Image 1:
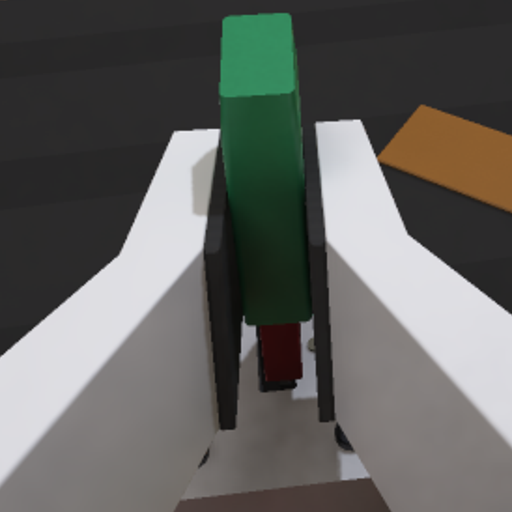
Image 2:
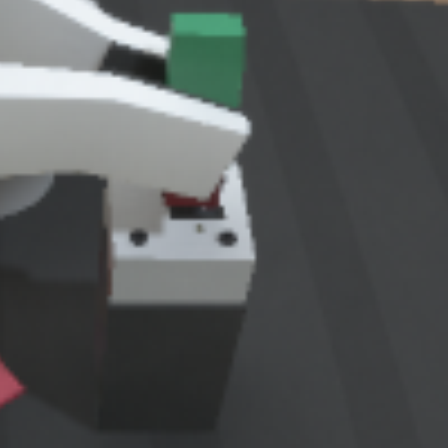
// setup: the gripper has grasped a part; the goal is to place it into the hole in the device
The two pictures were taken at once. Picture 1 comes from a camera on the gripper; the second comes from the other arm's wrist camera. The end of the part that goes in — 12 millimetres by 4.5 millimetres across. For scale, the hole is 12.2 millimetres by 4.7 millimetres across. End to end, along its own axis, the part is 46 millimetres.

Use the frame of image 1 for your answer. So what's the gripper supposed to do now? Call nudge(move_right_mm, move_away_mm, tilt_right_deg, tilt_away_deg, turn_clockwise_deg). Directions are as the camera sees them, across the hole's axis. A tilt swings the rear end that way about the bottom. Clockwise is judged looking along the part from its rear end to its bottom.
nudge(-1.1, 2.2, 0, 2, -2)
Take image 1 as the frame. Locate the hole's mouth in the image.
(275, 349)
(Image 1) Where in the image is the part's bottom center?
(283, 339)
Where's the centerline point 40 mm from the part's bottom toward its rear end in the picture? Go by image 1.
(261, 98)
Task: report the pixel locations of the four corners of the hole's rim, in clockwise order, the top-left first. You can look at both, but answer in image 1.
(255, 313), (290, 310), (297, 388), (259, 392)
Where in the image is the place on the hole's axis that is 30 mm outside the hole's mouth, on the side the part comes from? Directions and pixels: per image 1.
(259, 180)
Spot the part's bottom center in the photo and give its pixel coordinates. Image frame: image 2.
(190, 200)
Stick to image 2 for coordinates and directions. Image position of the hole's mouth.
(197, 212)
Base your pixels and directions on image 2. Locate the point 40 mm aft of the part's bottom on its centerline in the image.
(205, 49)
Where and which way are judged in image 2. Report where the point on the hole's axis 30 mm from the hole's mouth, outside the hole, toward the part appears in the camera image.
(214, 106)
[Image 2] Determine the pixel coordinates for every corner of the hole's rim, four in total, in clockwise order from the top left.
(168, 204), (223, 205), (225, 220), (170, 219)
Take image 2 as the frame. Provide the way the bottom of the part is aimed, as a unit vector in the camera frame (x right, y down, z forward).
[-0.03, 0.59, 0.80]
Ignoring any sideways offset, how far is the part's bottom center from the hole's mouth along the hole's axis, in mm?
4.7 mm
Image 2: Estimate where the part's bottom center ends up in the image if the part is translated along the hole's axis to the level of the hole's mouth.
(187, 215)
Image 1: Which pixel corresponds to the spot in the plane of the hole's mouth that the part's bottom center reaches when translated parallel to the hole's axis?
(285, 362)
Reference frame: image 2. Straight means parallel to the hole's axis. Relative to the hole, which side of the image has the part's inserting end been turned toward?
Right
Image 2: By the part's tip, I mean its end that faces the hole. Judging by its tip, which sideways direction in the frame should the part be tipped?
Left
